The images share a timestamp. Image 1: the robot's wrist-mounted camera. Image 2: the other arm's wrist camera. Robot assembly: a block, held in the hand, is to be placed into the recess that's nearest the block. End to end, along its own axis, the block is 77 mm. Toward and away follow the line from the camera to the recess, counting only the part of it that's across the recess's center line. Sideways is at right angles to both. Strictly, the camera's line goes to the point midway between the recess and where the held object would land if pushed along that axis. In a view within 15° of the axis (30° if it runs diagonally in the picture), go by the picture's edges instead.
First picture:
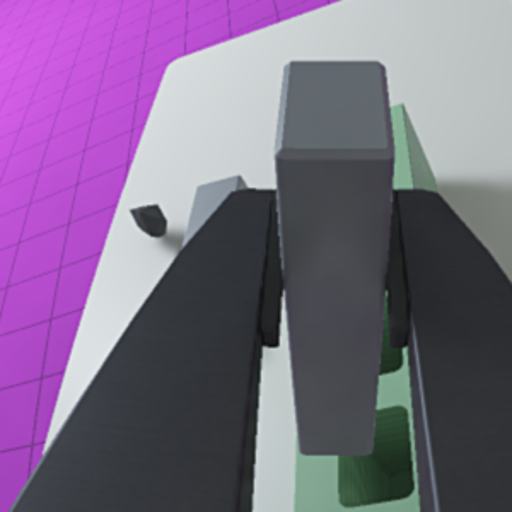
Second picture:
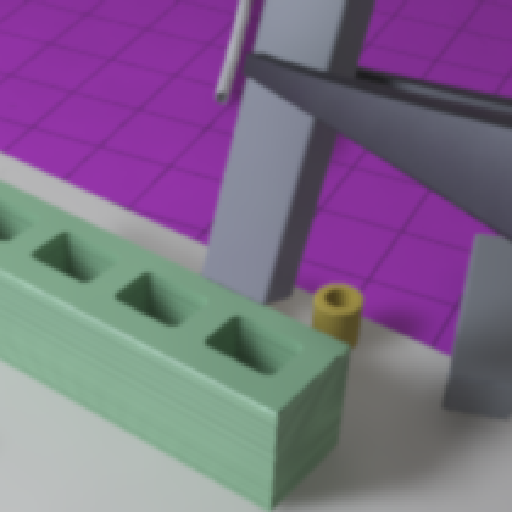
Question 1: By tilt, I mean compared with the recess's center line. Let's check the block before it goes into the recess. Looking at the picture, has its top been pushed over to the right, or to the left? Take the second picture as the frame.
Right
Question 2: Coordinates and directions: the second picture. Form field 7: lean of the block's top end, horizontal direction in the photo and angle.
Right, 12°
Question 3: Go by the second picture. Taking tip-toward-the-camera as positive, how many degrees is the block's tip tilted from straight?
18 degrees
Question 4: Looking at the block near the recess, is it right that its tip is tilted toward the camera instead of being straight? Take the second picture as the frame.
Yes
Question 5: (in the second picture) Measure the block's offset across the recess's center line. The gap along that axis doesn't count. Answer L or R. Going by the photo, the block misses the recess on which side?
L
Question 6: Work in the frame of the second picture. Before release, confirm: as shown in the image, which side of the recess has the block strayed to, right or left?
Left
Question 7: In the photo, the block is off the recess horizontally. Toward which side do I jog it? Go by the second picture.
The right side
